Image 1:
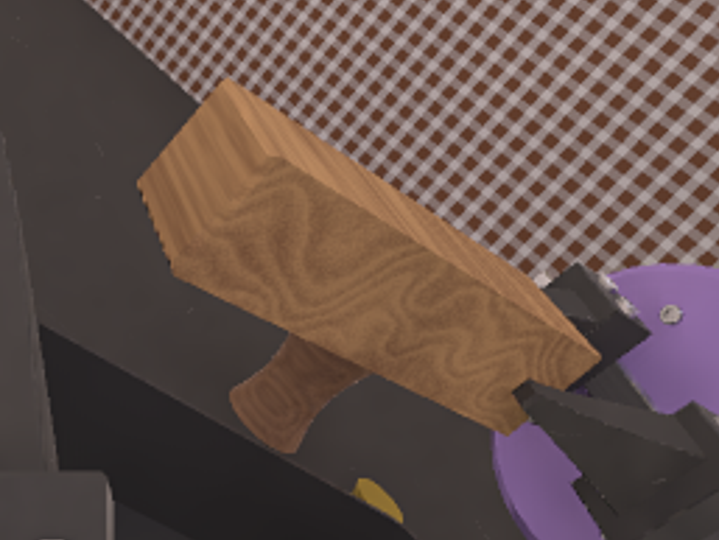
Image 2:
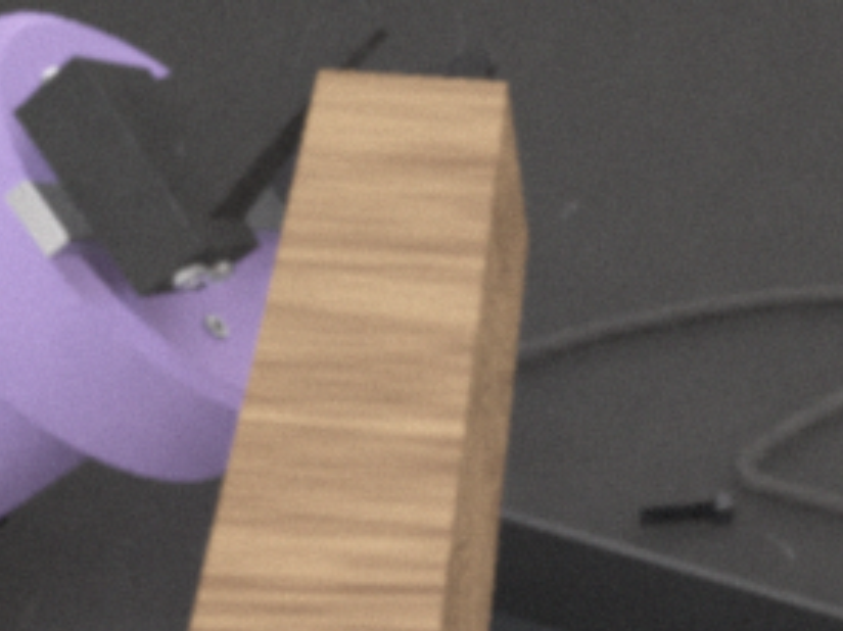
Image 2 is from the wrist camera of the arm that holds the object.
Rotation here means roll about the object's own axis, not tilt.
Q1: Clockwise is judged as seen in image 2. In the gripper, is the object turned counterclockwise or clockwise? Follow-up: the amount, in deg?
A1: clockwise, 4°
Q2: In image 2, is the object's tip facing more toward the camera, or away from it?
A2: away
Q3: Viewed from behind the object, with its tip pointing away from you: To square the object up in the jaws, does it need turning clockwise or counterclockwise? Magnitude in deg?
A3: counterclockwise, 4°
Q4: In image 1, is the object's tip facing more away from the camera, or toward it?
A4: toward
